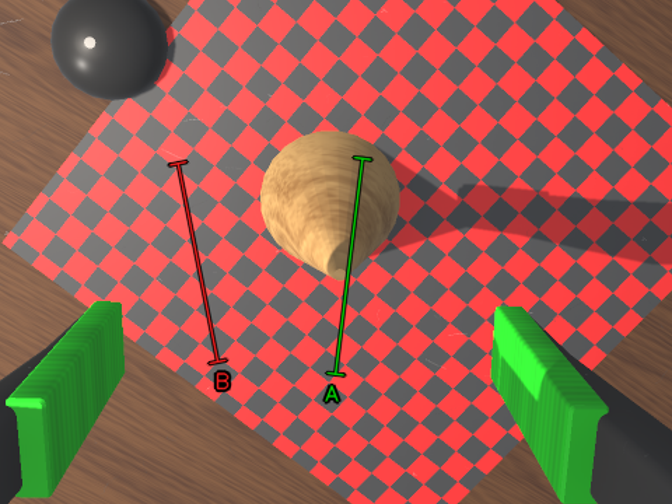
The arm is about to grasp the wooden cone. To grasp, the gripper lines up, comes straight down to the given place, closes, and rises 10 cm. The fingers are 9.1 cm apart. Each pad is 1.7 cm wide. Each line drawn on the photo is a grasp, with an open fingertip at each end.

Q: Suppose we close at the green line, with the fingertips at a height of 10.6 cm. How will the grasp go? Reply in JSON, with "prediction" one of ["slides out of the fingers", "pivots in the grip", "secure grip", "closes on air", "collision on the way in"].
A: {"prediction": "secure grip"}
